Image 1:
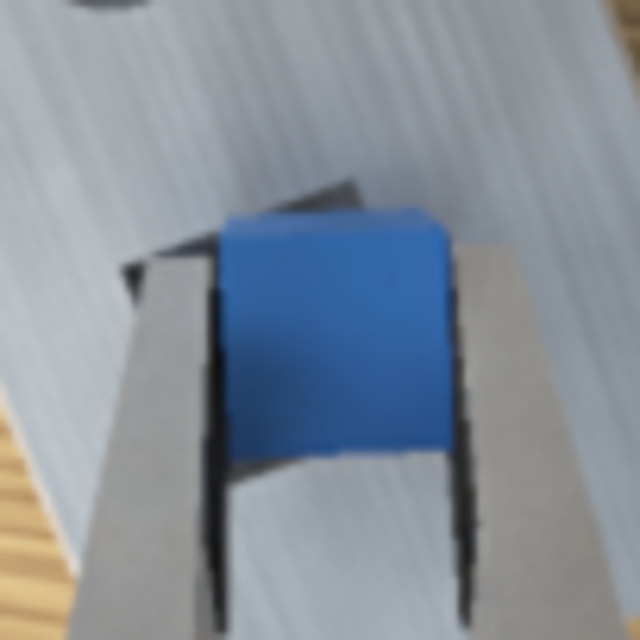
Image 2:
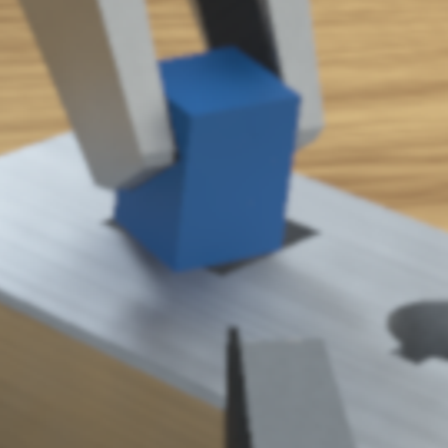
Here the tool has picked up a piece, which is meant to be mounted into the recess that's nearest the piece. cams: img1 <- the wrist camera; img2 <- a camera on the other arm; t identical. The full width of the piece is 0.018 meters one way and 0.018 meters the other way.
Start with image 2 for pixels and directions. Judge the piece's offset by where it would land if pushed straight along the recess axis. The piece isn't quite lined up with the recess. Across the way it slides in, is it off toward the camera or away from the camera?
toward
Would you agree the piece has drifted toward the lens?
Yes
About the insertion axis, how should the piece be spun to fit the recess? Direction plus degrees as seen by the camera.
CCW 19°
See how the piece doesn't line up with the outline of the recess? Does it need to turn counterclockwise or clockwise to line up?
counterclockwise
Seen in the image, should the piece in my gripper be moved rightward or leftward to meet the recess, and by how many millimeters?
Rightward, 2 mm
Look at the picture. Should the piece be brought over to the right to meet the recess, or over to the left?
right
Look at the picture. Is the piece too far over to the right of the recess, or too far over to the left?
left
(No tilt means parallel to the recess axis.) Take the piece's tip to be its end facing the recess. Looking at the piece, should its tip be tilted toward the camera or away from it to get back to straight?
toward
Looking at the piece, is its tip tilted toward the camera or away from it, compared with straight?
away
